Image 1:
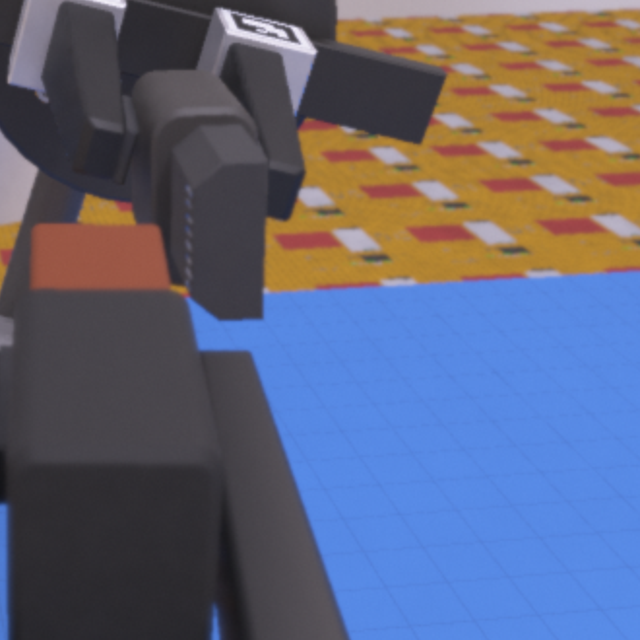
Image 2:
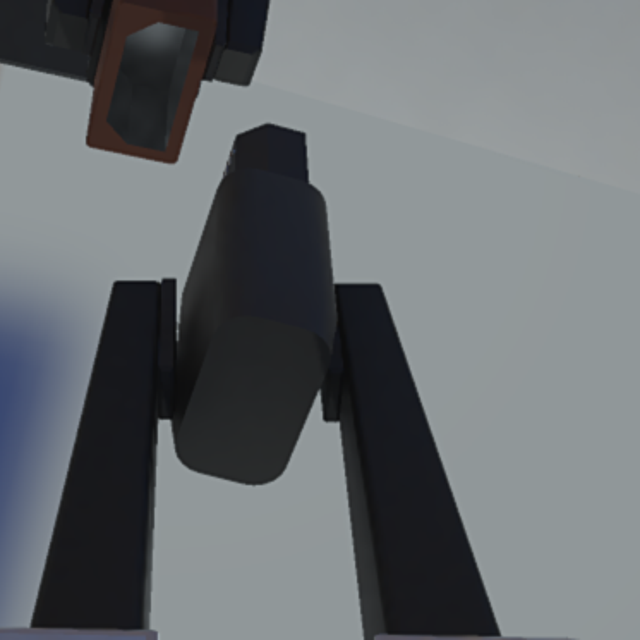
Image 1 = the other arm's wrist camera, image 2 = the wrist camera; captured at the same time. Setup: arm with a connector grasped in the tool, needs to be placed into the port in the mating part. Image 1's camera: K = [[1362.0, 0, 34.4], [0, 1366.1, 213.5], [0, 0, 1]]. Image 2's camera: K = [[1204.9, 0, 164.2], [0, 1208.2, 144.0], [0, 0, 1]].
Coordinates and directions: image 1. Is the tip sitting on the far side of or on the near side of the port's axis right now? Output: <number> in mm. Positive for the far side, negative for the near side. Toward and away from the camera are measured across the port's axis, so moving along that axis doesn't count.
-1.9
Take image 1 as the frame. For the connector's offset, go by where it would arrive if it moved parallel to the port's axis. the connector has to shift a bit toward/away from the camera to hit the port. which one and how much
away, 1.9 mm
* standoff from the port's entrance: 12.0 mm
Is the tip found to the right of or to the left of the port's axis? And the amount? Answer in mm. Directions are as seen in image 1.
right, 17.8 mm
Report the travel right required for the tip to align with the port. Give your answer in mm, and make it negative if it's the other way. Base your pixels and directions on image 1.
-17.8
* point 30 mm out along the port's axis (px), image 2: (139, 208)
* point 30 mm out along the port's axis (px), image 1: (86, 224)
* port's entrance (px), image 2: (148, 86)
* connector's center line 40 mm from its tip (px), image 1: (180, 155)
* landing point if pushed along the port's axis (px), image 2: (250, 139)
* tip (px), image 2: (252, 185)
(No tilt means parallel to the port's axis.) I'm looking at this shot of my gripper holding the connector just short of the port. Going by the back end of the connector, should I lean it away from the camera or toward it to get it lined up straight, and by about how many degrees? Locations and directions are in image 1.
Toward the camera, 4°
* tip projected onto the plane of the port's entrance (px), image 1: (241, 286)
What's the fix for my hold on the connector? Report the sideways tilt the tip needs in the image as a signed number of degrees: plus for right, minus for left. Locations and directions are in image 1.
-4°
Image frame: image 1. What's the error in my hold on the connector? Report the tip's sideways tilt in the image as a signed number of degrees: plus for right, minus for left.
4°
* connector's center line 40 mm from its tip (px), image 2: (251, 360)
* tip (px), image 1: (229, 243)
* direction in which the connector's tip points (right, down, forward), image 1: [0.05, 0.31, -0.95]
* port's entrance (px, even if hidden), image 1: (93, 326)
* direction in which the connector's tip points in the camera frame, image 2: [0.07, -0.47, 0.88]
